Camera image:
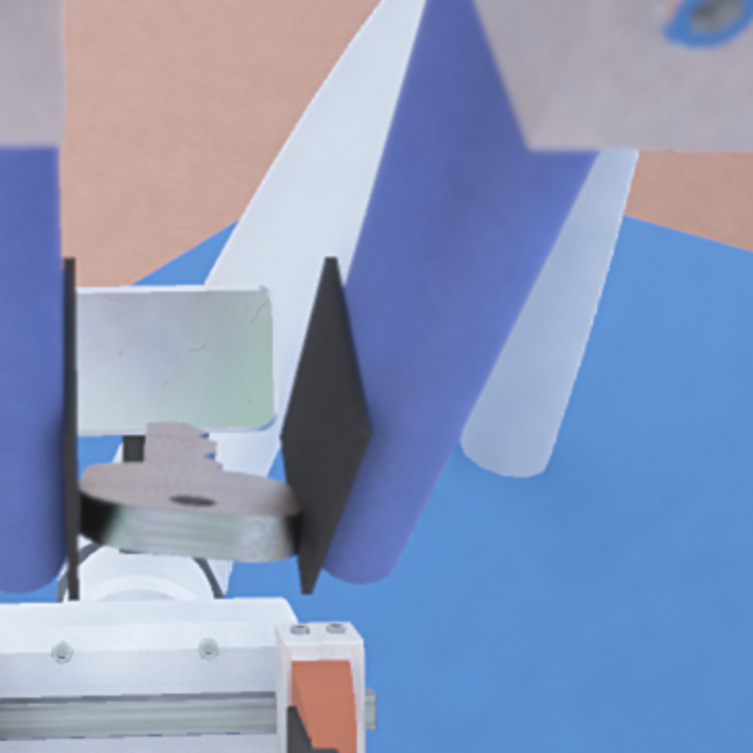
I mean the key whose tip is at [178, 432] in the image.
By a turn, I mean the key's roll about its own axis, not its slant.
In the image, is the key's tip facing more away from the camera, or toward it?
Away

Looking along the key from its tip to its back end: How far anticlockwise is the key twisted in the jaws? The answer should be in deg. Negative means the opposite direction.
6

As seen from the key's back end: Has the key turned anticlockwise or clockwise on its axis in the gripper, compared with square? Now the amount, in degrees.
Clockwise, 6°

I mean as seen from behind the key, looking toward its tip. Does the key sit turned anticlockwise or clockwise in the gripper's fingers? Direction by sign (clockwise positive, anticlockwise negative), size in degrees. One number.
6
